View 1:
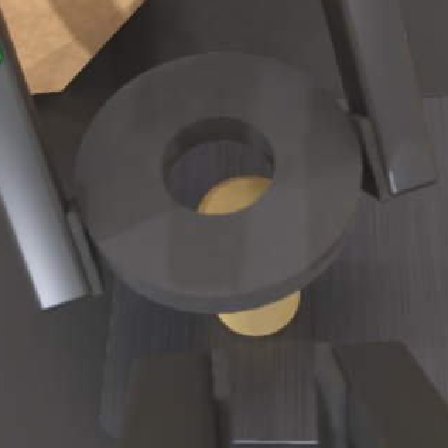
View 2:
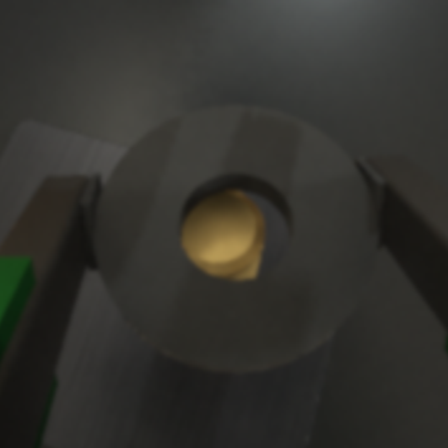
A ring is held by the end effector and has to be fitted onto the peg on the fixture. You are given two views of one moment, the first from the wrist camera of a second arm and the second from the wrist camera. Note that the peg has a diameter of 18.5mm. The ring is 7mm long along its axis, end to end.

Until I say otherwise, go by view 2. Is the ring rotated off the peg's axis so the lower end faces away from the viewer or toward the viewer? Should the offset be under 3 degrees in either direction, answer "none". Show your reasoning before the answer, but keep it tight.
Lower end at (235, 239)
10 mm back along its center line: (236, 218)
If it were straight, that would be at (237, 218)
The difference has a component of 0.1 px toward the viewer
At about 5.58 px/mm, that's 0.1 / 5.58 = 0.0 mm
Its rear end leans asin(0.0 / 10) = 0° that way
Answer: none
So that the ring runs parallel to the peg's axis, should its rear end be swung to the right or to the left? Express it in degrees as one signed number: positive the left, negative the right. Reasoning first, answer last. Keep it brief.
Lower end at (235, 239)
10 mm back along its center line: (236, 218)
If it were straight, that would be at (237, 218)
The difference has a component of 0.8 px to the left
At about 6.11 px/mm, that's 0.8 / 6.11 = 0.1 mm
Its rear end leans asin(0.1 / 10) = 1° that way, so its lower end points to the right
Answer: -1
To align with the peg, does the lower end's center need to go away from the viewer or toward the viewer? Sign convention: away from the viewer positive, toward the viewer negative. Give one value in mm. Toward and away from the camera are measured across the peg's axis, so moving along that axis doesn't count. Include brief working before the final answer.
View 2: lower end at (235, 239), peg at (217, 226)
View 1: lower end at (220, 186), peg at (246, 214)
Let g be the gap along the axis, d the offset away from view 2's camera, and s the offset to the right in view 2
s ≈ 3.5 mm
In view 2 it looks -2.4 mm out along the axis: 0.37 g + 0.93 d - 0.04 s = -2.4
In view 1 it looks 5.5 mm out along the axis: 0.48 g - 0.87 d - 0.07 s = 5.5
Solving: g = 4.4 mm, d = -4.2 mm
Answer: 4.2
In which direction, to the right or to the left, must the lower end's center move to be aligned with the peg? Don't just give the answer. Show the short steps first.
Lower end at (235, 239), peg at (217, 226)
Gap along the axis ≈ 4.4 mm
Pushed straight on, it lands at (234, 247)
Its miss has a component of 18.7 px to the right
Scale that way ≈ 5.32 px/mm
Offset = 18.7 / 5.32 = 3.5 mm
Answer: Left
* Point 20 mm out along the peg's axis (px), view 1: (238, 153)
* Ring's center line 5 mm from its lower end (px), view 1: (218, 171)
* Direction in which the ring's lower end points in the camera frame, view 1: [0.05, 0.50, 0.86]
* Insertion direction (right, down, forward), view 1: [0.06, 0.50, 0.87]
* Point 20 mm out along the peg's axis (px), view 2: (218, 179)
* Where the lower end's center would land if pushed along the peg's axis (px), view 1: (222, 198)
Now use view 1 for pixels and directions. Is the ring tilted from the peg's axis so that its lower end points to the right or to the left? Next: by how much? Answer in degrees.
1 degree left
